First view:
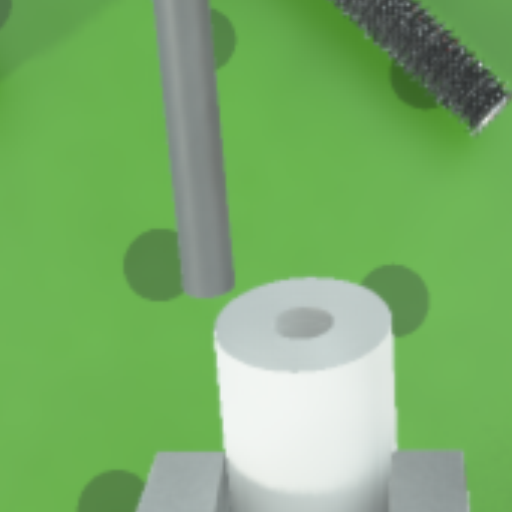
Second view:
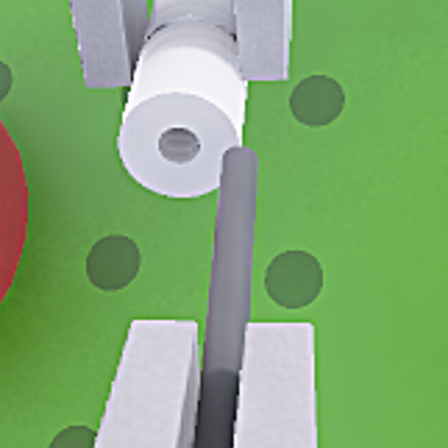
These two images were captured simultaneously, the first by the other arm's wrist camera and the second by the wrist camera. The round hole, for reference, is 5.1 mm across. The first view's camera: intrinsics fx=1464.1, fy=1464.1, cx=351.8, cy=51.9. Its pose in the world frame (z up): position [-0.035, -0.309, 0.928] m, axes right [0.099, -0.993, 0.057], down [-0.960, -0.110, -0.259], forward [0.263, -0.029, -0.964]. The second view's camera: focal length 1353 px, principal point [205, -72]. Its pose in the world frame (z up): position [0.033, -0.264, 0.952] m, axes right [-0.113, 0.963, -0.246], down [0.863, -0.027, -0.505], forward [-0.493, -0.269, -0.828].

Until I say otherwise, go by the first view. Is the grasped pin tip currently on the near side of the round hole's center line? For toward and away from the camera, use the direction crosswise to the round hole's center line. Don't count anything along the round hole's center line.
no
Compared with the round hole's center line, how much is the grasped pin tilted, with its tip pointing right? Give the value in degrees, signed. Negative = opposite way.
0
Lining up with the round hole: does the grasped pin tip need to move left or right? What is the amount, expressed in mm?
right, 7.5 mm
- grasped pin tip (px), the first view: [209, 285]
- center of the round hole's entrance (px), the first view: [303, 322]
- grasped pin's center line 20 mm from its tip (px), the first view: [186, 58]
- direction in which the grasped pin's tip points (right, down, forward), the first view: [0.06, 0.94, 0.33]
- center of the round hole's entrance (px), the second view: [178, 145]
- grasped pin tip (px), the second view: [240, 161]
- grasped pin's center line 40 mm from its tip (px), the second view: [220, 411]
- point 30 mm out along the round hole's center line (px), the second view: [149, 304]
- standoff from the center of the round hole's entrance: 3.5 mm
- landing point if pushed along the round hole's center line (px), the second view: [241, 145]
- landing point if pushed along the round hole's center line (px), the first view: [212, 322]
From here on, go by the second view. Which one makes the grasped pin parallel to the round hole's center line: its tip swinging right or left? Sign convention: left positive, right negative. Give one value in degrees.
-1
